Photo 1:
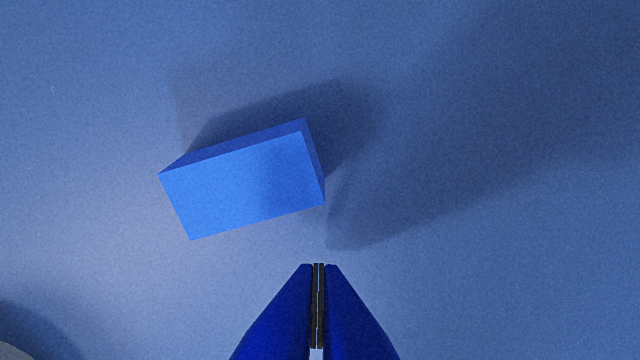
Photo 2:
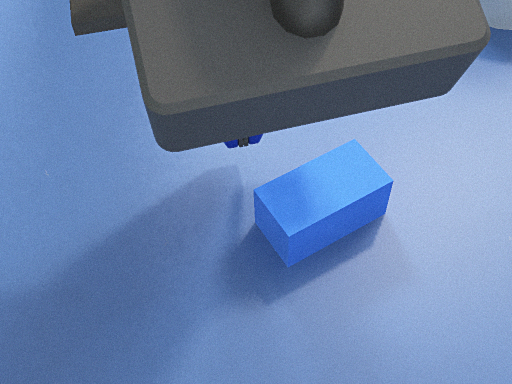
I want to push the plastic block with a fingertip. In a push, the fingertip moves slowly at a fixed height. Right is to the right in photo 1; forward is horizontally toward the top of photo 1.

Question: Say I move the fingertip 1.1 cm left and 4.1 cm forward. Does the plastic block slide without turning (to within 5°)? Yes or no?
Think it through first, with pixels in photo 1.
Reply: The push goes from (318, 279) to (287, 185).
In photo 1, it goes mostly up.
The center of mass is at (249, 177). Projected to the push's height, it's at (245, 182).
The push's line passes right of the center of mass.
Pushing up, right of the center of mass, turns it counterclockwise.
Answer: No

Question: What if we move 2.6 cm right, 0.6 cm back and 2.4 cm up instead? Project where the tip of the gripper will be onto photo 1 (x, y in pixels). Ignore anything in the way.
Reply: (392, 338)
